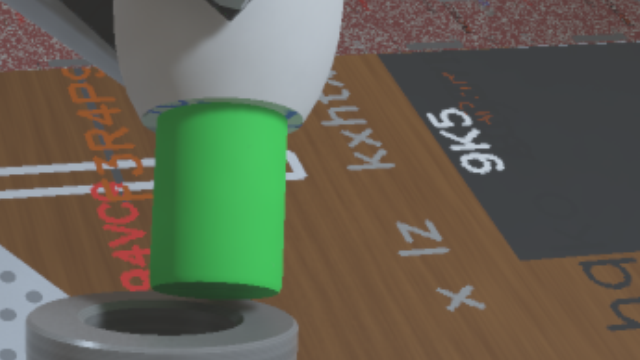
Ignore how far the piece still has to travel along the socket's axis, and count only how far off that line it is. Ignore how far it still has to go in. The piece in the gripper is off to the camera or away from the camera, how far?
Away from the camera, 2.4 mm.
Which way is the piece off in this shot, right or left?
It's off to the right.
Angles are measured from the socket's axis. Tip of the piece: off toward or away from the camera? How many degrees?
Toward, 19°
